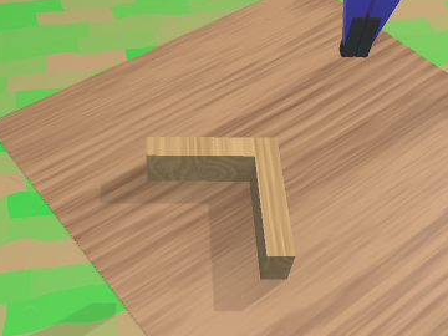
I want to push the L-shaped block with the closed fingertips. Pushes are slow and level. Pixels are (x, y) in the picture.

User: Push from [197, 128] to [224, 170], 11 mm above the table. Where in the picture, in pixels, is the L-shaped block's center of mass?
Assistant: [237, 184]

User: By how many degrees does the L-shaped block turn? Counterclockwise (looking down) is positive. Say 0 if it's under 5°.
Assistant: 0
